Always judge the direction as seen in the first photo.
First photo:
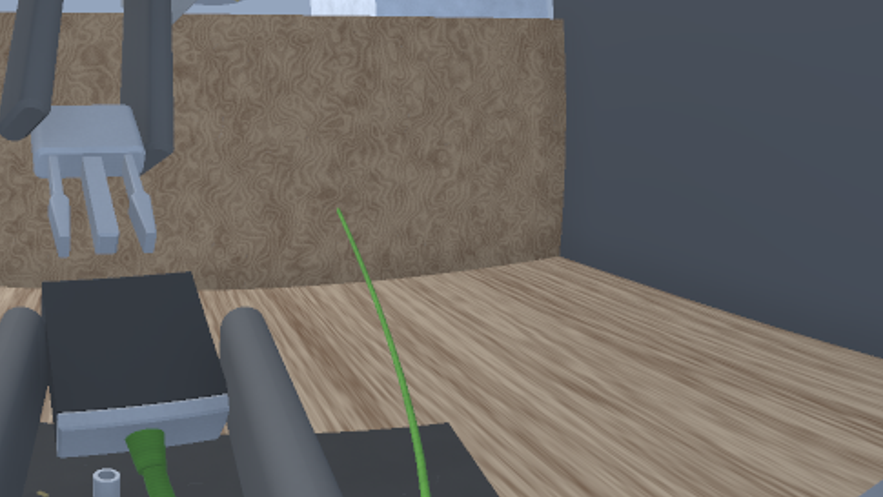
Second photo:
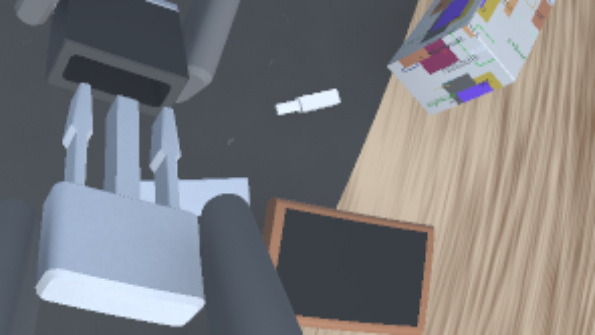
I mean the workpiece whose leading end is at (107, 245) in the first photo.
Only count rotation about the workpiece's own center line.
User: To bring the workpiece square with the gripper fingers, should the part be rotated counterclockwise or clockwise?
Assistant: Clockwise
